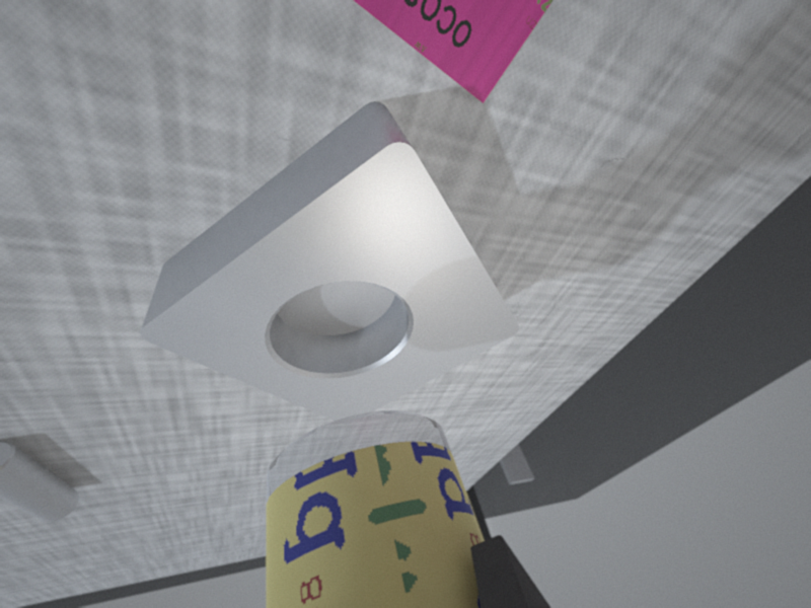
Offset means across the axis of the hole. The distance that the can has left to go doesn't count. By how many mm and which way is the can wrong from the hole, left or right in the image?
0.7 mm left
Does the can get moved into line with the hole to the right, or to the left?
right
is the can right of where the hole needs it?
no
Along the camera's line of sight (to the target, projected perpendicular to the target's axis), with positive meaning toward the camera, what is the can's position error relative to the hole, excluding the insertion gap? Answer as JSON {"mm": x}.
{"mm": 1.2}
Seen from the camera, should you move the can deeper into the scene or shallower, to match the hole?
Deeper
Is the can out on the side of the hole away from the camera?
No
